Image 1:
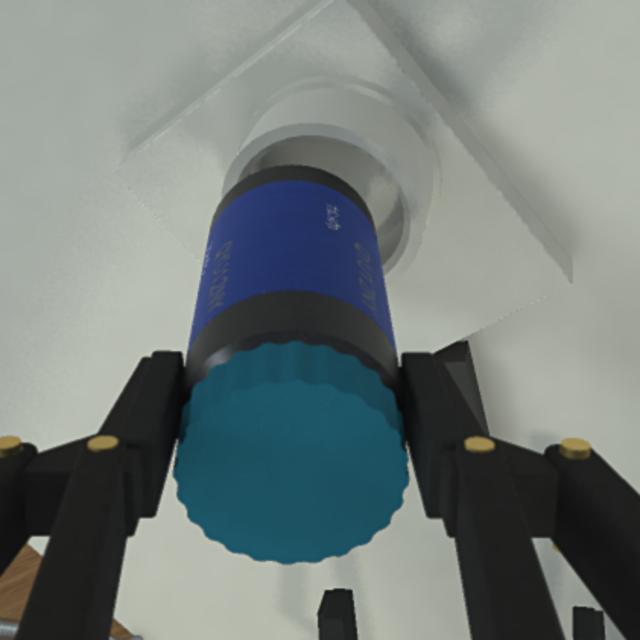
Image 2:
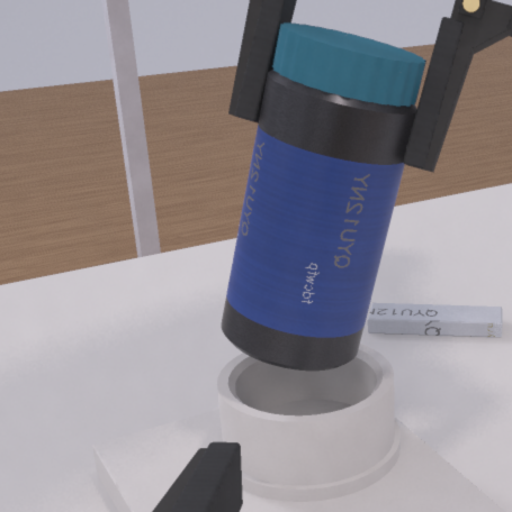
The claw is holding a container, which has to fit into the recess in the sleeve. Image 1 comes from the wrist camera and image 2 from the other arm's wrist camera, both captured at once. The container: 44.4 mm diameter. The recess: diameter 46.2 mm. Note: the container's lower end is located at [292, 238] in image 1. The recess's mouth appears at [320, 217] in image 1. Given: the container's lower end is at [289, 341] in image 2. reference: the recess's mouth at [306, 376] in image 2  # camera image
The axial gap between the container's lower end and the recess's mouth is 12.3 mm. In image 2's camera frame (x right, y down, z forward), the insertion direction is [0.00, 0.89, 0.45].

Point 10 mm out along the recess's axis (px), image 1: [312, 236]
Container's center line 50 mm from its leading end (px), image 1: [292, 340]
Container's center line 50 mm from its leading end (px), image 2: [321, 193]
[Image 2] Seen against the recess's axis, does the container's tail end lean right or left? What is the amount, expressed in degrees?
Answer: Right, 14.6 degrees
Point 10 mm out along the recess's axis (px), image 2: [304, 348]
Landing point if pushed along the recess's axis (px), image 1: [303, 215]
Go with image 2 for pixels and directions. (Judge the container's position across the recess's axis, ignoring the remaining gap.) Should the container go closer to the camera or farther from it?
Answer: Closer
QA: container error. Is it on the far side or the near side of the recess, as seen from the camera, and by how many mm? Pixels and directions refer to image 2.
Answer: Far side, 1 mm
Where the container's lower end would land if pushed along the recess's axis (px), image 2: [291, 375]
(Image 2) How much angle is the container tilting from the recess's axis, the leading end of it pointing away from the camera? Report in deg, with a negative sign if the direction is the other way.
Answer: -1.7
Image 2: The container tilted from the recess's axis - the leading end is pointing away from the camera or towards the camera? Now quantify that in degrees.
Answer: Towards, 1.7 degrees
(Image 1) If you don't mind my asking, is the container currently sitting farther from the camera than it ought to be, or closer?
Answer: farther
